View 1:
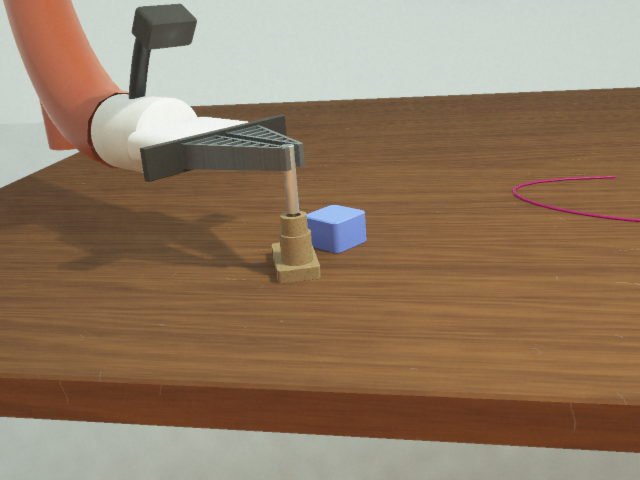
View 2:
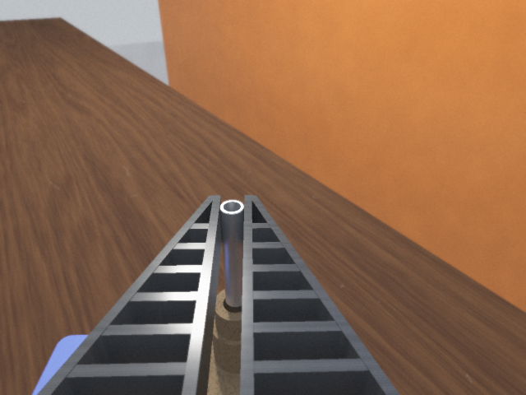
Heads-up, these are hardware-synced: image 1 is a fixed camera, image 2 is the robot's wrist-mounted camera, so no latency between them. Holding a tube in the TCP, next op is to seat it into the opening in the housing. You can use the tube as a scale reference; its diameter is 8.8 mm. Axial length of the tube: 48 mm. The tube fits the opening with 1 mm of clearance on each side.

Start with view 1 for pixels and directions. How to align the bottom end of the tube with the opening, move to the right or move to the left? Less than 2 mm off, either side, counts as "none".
none
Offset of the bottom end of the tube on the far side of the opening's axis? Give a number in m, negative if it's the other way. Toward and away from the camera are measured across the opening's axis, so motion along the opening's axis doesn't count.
-0.0002
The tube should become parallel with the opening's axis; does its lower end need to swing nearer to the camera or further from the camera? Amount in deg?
0°
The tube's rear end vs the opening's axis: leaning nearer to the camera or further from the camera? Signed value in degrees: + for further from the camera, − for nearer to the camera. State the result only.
0
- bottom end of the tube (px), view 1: (293, 212)
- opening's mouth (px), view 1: (293, 214)
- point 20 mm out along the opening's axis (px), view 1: (290, 187)
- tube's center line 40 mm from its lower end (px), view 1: (288, 156)
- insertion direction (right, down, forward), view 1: [0.07, 0.94, 0.33]
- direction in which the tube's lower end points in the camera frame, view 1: [0.07, 0.94, 0.33]
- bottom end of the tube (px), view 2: (235, 298)
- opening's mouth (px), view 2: (235, 302)
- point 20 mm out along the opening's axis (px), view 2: (234, 268)
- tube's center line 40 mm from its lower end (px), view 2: (232, 224)
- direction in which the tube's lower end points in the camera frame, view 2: [-0.01, 0.84, 0.55]
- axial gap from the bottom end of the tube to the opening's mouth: 0.0021 m
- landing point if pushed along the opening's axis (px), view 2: (235, 302)
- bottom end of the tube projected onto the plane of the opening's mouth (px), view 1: (293, 214)
